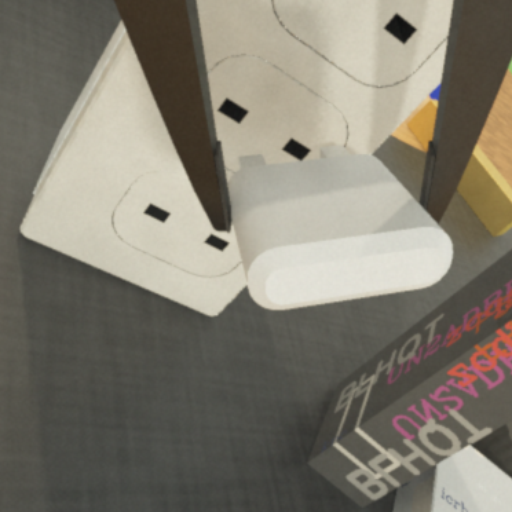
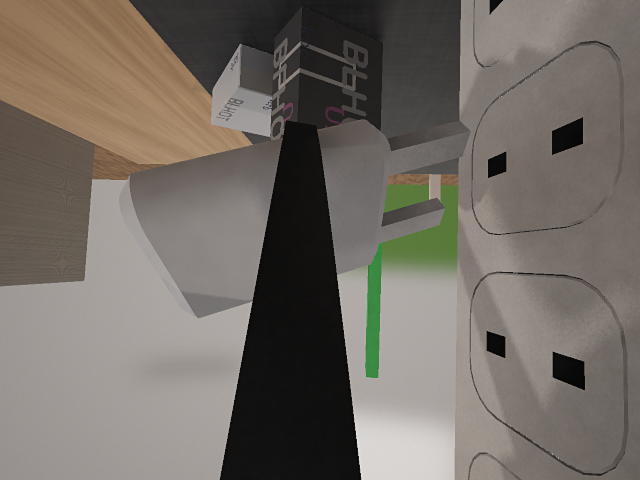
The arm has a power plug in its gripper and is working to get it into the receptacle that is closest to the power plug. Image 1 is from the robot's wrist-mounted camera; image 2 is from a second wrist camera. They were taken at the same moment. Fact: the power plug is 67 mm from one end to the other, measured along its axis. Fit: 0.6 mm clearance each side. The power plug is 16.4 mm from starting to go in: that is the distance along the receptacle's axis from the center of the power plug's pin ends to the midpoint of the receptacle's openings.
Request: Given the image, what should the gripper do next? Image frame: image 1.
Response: Tilt the power plug's back end 9° left and 16° farther from the camera, pivoting on its tip. Turn it 38° clockwise, as seen from its back end. Move the power plug 7 mm left and 2 mm farther from the camera. Then push it straight in.
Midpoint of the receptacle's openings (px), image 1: [265, 130]
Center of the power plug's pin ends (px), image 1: [291, 157]
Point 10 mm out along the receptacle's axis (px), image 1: [265, 150]
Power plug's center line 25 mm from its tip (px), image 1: [310, 191]
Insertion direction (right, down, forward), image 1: [-0.05, -0.71, 0.70]
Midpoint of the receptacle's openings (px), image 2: [527, 152]
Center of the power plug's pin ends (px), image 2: [450, 178]
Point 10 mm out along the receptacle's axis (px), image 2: [487, 149]
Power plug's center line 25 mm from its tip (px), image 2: [351, 205]
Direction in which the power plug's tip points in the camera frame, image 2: [0.94, -0.28, 0.19]
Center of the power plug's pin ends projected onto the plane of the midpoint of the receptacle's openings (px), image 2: [513, 183]
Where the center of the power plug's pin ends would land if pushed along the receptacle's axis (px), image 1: [290, 124]
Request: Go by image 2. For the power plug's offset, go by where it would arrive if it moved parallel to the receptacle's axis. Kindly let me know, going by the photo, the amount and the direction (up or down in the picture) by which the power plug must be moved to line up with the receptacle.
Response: Up, 7 mm
